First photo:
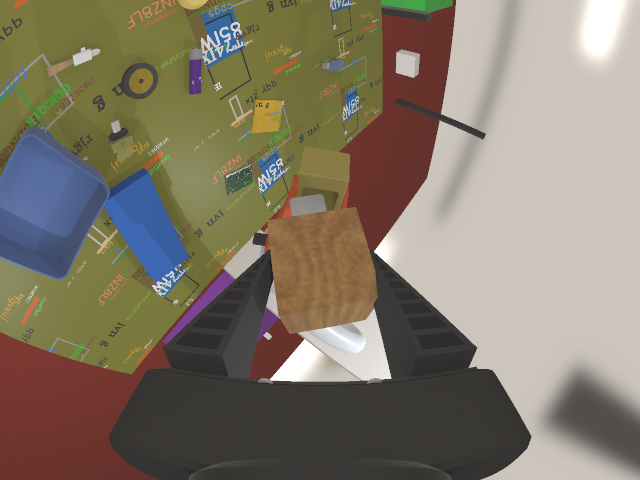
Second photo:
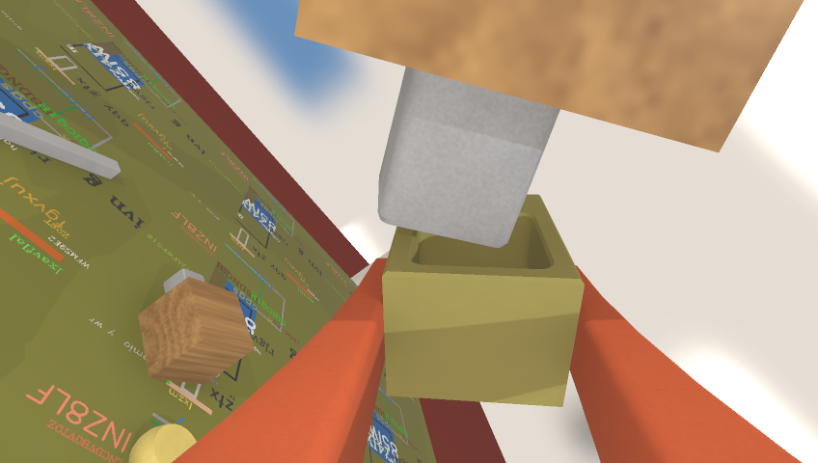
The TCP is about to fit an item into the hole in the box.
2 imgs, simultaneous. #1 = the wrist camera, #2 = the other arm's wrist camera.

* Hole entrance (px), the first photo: [318, 200]
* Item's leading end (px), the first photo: [306, 205]
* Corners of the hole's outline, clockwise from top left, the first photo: [303, 187], [339, 192], [332, 213], [300, 208]
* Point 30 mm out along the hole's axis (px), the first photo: [315, 232]
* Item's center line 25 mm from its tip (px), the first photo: [312, 232]
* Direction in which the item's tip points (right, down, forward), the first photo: [-0.18, -0.86, 0.48]
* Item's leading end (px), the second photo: [436, 211]
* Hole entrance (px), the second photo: [477, 235]
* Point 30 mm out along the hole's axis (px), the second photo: [486, 90]
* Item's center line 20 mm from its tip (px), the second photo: [465, 117]
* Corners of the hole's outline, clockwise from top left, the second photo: [419, 210], [531, 213], [553, 268], [409, 262]
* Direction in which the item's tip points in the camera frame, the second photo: [-0.26, 0.88, 0.40]
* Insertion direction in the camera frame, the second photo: [0.01, 0.91, 0.42]
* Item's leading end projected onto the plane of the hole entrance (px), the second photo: [435, 236]
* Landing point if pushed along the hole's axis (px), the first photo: [307, 199]
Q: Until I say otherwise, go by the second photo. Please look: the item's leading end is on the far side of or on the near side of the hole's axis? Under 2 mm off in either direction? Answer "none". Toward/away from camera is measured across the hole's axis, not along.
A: none
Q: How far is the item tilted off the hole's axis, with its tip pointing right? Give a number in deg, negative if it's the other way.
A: -15
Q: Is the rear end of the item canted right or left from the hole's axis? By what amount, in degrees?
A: Right, 15°
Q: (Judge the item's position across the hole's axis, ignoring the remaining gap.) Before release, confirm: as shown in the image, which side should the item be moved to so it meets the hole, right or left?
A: Right
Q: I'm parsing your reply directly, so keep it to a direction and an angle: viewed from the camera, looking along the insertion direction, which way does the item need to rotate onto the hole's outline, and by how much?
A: clockwise 8°
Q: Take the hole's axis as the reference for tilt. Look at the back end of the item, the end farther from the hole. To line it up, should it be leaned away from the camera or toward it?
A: Toward it
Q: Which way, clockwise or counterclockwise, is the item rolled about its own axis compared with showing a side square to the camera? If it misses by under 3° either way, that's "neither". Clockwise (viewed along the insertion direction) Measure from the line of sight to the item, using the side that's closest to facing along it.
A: Counterclockwise
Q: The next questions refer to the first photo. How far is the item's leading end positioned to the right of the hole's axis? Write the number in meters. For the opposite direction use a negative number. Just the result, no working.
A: -0.0090
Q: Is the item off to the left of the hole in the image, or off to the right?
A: It's off to the left.
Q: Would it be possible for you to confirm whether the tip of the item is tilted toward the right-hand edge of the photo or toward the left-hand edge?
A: It is tilted toward the left-hand edge.
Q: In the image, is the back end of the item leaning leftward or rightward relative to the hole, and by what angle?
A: Rightward, 15°
